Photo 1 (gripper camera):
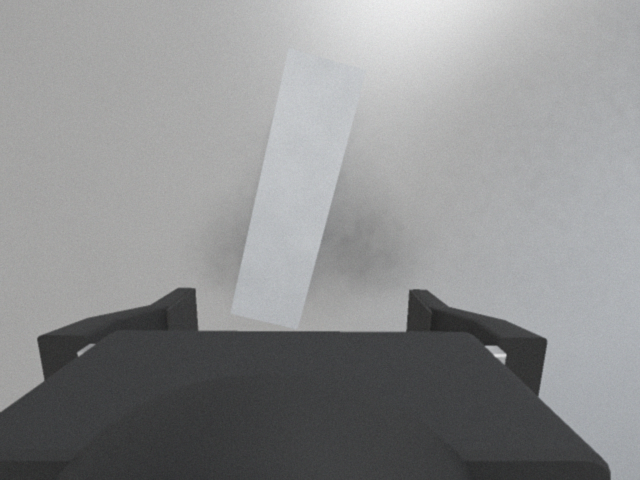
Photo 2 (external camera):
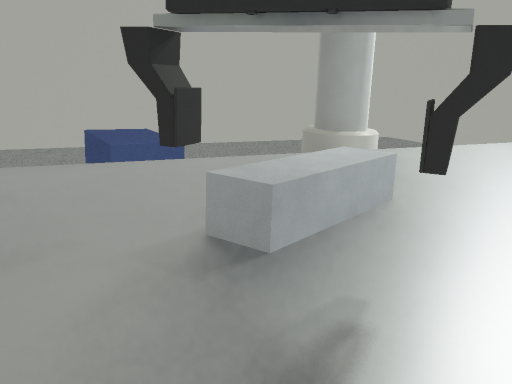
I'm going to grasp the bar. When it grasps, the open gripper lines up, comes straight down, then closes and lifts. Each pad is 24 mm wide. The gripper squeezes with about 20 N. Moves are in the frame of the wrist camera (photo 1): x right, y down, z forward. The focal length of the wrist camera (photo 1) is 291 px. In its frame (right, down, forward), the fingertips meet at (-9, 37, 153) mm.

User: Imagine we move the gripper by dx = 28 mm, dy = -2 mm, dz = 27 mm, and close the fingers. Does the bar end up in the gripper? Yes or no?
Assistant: No

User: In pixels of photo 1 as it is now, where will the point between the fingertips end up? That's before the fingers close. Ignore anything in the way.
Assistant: (350, 296)

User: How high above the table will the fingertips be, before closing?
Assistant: 15 mm
